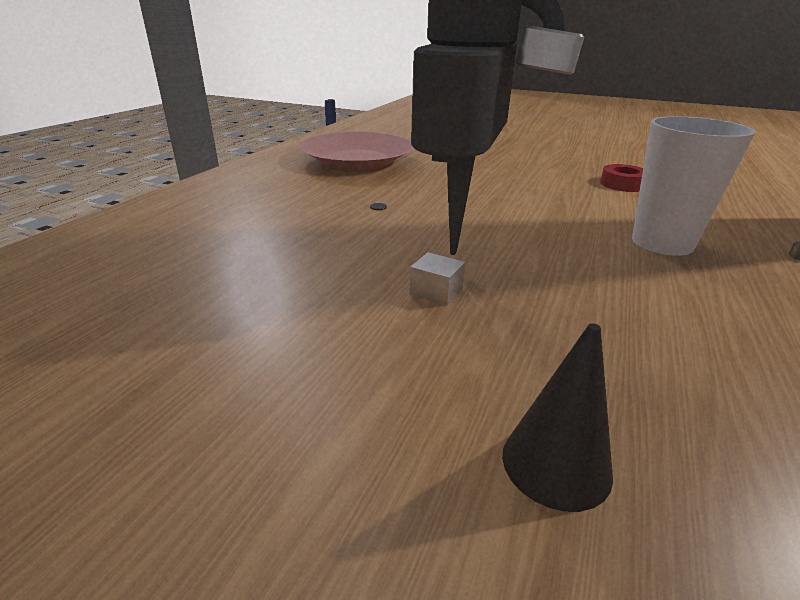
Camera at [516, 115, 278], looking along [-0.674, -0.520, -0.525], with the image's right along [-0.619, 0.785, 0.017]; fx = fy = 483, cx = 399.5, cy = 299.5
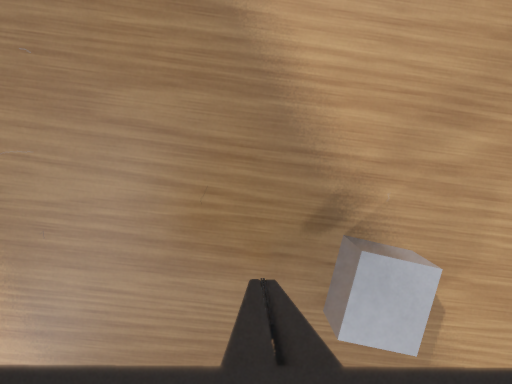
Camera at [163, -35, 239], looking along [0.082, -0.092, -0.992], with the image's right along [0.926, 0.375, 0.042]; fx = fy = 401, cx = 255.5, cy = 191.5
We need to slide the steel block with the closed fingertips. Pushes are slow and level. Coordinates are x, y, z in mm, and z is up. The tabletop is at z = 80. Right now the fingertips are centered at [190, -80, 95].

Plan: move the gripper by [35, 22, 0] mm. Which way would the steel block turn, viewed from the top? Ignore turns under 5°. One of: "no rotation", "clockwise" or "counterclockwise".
clockwise
